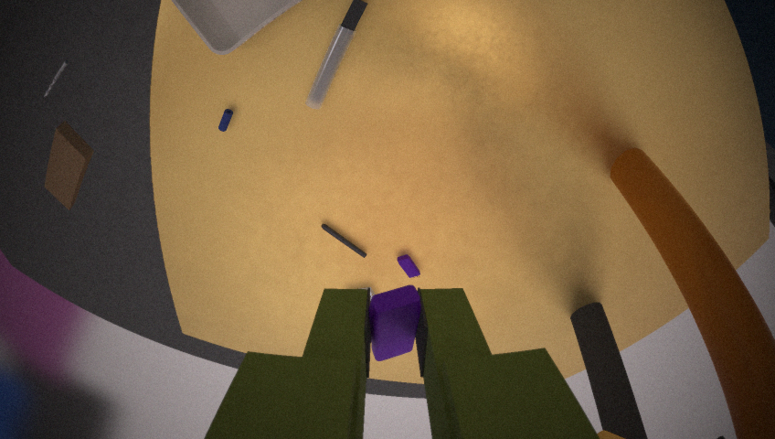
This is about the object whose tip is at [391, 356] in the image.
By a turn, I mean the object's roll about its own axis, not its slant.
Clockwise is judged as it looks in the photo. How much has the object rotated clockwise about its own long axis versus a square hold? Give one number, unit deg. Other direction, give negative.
-19
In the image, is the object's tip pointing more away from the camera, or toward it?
Away
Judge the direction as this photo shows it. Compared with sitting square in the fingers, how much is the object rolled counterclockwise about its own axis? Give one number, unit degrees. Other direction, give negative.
19
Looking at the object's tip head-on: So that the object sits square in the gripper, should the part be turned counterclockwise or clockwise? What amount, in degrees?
19 degrees counterclockwise
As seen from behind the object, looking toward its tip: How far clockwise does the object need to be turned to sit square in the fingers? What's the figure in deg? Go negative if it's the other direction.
19
